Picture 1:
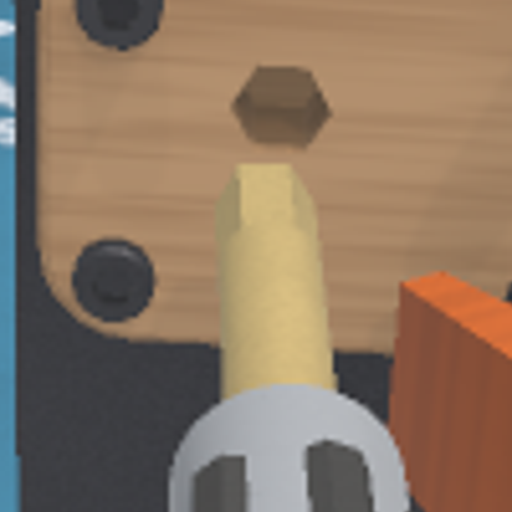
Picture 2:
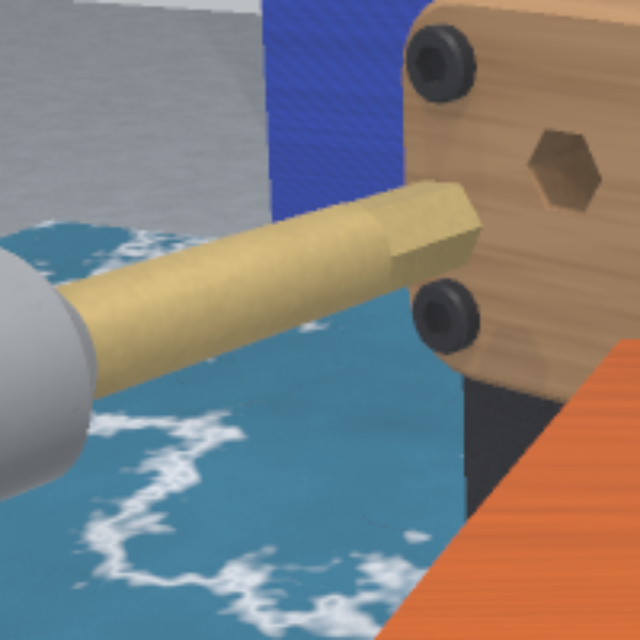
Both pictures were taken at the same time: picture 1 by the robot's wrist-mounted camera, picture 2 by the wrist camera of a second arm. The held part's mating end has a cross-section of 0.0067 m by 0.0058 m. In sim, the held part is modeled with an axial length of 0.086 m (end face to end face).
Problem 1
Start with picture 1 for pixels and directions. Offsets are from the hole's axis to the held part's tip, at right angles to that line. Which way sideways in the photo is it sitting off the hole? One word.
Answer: left
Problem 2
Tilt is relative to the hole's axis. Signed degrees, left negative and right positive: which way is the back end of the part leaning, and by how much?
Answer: +2°
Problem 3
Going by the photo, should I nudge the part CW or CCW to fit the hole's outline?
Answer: Nudge it 4° CW.
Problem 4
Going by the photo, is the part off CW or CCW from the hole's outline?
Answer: It's off 4° CCW.
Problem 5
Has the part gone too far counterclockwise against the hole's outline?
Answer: Yes
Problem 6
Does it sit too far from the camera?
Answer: Yes.
